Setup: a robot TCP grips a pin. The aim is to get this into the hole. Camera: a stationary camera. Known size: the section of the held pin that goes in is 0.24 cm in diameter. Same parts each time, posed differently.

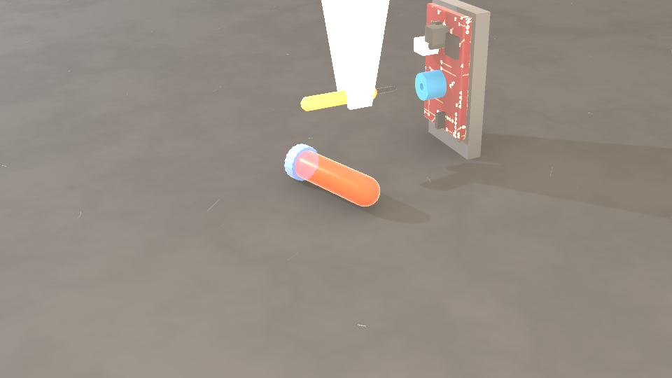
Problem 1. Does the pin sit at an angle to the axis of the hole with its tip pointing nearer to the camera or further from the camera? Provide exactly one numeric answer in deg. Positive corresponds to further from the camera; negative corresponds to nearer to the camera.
3
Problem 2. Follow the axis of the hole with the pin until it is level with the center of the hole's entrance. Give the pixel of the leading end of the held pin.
(415, 84)
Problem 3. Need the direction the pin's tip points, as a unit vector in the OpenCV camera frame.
[0.90, -0.21, 0.37]

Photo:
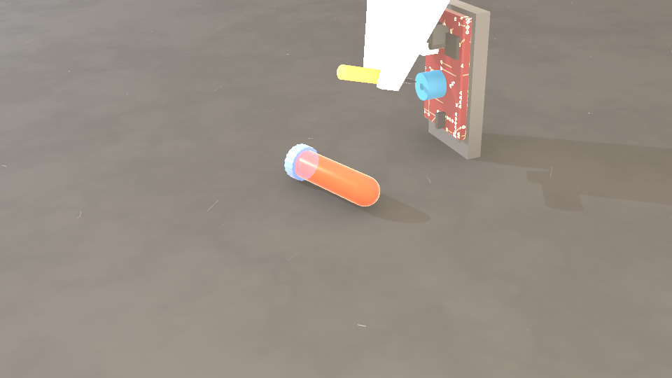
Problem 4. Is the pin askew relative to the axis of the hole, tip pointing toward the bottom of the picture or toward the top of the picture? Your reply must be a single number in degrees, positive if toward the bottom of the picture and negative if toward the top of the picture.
11
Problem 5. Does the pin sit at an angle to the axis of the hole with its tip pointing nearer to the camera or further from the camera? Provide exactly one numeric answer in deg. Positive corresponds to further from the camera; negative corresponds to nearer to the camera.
23
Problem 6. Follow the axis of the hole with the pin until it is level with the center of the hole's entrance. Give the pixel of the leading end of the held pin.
(419, 81)
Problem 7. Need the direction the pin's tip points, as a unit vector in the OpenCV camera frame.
[0.74, -0.02, 0.68]
